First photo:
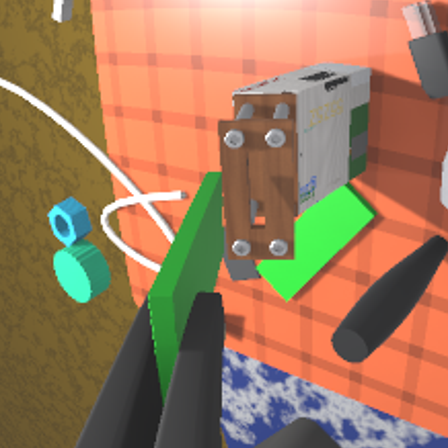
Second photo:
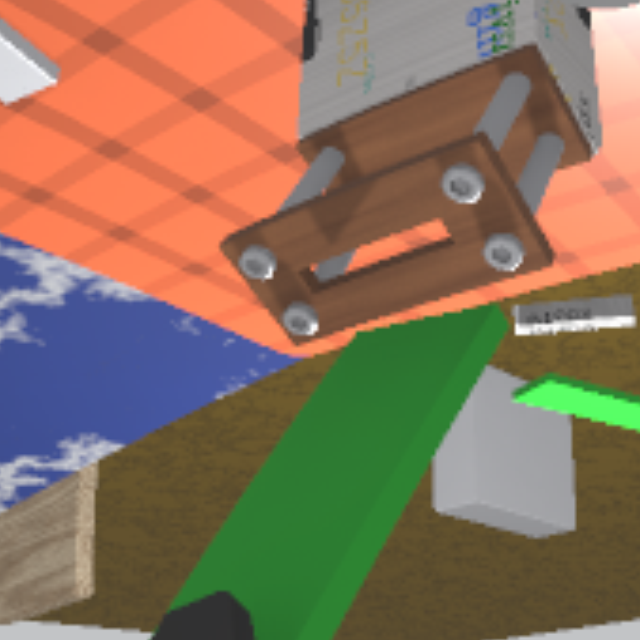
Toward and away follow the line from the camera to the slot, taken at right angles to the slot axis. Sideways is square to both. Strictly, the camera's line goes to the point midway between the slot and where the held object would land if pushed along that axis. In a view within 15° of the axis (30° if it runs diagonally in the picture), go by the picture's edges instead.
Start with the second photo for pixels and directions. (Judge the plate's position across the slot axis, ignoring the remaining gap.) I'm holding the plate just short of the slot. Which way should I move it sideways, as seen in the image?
Left.
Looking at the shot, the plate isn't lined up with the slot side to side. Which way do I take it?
Left
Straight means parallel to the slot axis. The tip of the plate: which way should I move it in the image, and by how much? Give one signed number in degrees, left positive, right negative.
6.1°
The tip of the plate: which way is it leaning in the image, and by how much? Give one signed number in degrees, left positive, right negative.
-6.1°
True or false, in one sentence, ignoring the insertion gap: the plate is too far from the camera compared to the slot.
True, it is too far from the camera.
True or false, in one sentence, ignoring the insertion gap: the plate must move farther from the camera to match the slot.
False, it must not move farther from the camera.
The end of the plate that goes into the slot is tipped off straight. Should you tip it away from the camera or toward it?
away
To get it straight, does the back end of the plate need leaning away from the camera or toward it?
Toward the camera
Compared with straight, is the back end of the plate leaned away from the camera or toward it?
Away from the camera
